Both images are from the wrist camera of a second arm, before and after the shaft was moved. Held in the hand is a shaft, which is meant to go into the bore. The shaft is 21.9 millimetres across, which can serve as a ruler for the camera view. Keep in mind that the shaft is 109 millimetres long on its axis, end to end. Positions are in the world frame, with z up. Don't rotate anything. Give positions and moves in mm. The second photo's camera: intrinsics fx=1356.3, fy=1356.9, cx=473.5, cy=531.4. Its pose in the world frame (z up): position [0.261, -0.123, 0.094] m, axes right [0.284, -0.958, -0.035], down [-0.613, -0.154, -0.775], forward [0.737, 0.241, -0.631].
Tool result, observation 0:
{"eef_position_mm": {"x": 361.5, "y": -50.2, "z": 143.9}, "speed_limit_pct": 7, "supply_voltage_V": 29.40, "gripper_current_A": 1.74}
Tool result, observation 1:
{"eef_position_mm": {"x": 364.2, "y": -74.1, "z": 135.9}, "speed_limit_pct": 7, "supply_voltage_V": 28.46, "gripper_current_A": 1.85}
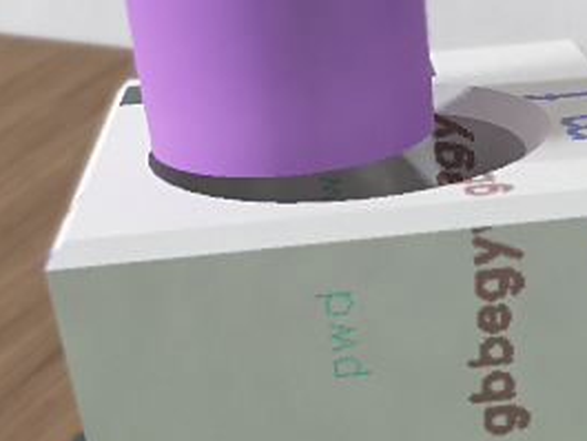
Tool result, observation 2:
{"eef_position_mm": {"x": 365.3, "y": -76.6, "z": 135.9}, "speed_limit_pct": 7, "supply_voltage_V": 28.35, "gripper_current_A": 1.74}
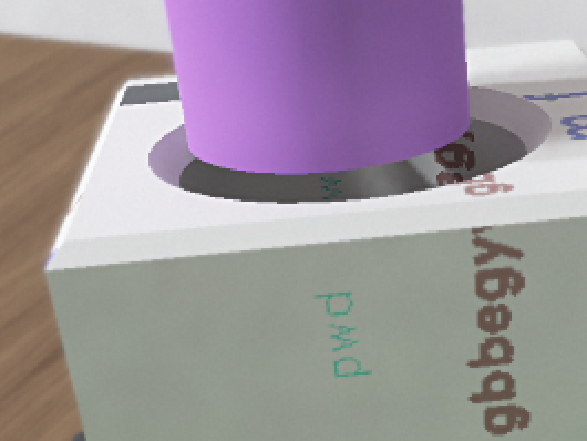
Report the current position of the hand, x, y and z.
{"x": 365.3, "y": -76.6, "z": 135.9}
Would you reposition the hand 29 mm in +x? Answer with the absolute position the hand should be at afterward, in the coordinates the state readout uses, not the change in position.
{"x": 394.3, "y": -76.6, "z": 135.9}
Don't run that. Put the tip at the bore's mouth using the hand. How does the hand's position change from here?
{"x": -0.7, "y": -2.0, "z": 0.0}
